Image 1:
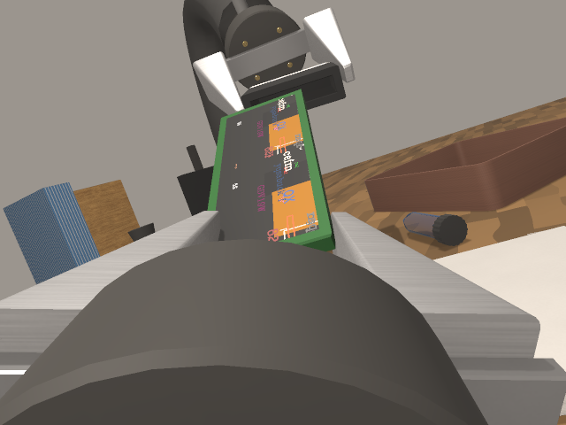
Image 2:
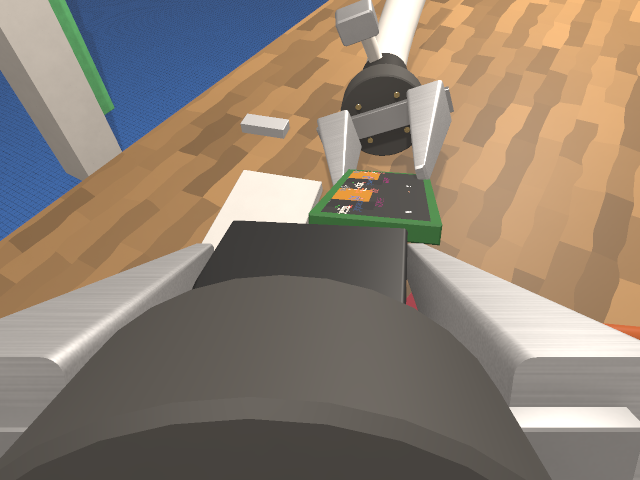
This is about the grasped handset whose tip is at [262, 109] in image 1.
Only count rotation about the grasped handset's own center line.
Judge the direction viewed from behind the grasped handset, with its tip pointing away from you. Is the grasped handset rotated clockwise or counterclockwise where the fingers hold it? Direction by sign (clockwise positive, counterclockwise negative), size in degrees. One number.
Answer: -20
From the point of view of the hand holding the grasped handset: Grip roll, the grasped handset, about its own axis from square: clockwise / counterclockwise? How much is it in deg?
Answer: counterclockwise, 20°
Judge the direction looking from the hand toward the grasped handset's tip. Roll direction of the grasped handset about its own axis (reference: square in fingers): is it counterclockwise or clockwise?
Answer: counterclockwise
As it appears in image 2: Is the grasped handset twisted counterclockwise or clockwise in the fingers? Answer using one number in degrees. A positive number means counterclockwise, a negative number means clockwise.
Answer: -20
